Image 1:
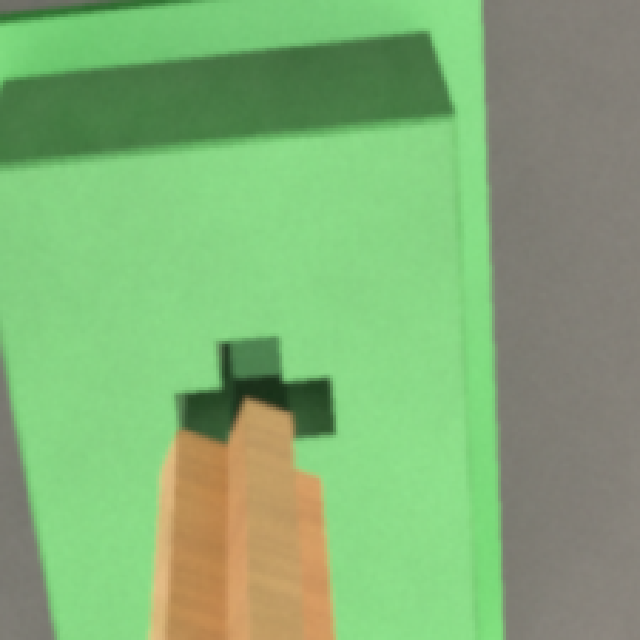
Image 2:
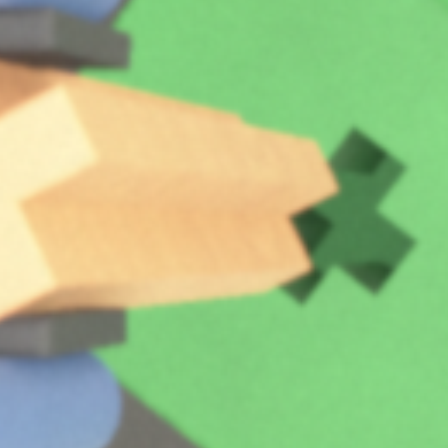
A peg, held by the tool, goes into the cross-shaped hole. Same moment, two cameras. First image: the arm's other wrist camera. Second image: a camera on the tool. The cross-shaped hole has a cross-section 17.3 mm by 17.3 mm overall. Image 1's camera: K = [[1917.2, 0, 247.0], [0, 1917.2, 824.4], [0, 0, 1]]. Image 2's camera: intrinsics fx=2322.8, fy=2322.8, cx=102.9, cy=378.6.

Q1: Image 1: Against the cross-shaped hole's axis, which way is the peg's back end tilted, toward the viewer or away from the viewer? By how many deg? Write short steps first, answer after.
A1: If it were straight, the peg would be seen about 25° from end-on
It's seen about 25° from end-on
Its back end leans 25 - 25 = 0°
Answer: 0°
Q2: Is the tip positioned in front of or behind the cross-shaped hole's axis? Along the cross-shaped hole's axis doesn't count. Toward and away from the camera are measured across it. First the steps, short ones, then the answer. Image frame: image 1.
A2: Tip at (241, 472), cross-shaped hole at (255, 414)
Gap along the axis ≈ 21.6 mm
Pushed straight in, it lands at (242, 388)
Its miss has a component of 25.7 px toward the viewer
Scale that way ≈ 8.63 px/mm
Offset = 25.7 / 8.63 = 3.0 mm
Answer: in front
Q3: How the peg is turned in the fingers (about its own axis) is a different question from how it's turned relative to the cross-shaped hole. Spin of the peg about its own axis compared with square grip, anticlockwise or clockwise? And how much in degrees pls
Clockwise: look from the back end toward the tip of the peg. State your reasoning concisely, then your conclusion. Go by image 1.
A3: Across its tip, its midline runs from (169, 448) to (312, 496)
Square in the fingers, that would run from (189, 420) to (292, 523)
So it's rolled about 27° anticlockwise
Answer: anticlockwise, 27°
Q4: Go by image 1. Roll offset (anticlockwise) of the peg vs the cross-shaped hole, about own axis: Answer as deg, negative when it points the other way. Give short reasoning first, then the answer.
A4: Across its tip, its midline runs from (169, 448) to (312, 496)
Matched to the cross-shaped hole, that would run from (166, 480) to (317, 465)
So it's rolled about 27° clockwise
Answer: -27
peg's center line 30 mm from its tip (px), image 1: (242, 620)
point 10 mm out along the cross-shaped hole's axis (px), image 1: (255, 452)
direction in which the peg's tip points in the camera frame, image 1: [-0.01, -0.58, 0.82]
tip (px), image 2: (252, 203)
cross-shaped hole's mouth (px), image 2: (328, 216)
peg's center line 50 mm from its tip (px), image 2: (110, 194)
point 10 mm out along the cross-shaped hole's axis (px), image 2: (309, 215)
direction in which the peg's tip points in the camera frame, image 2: [0.26, -0.06, 0.96]
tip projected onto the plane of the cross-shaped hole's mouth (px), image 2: (296, 206)
